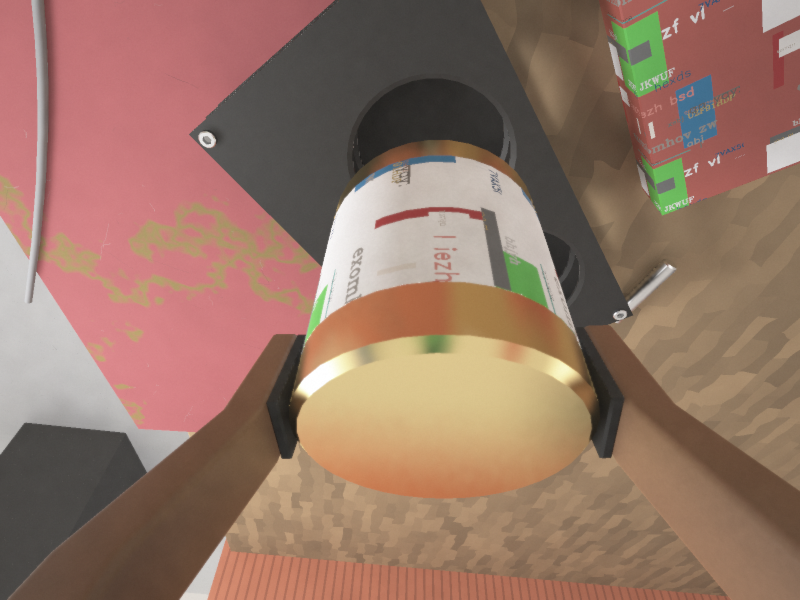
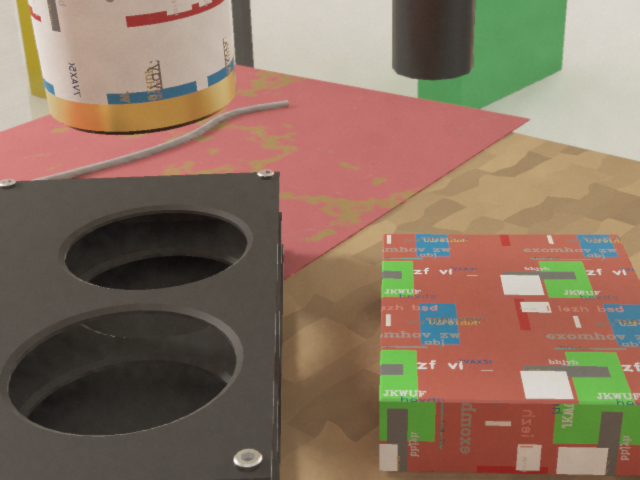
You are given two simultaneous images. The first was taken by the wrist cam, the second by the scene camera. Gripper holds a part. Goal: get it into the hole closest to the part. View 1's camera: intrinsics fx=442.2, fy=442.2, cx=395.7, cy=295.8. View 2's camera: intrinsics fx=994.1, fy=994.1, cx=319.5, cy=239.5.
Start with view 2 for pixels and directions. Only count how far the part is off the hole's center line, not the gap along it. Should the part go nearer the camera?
Yes
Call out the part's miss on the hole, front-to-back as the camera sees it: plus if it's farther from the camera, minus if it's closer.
+1.4 mm
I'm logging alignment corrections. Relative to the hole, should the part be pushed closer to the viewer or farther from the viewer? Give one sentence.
It should be pushed closer to the viewer.
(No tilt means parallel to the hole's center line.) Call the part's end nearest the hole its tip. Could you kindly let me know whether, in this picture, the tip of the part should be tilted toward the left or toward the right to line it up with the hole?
The tip should be tilted toward the left.
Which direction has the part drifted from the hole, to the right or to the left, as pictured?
It has drifted to the right.
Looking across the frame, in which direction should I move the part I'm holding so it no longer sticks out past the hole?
To the left.
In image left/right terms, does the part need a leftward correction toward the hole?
Yes
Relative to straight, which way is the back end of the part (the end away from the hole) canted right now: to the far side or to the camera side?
Camera side
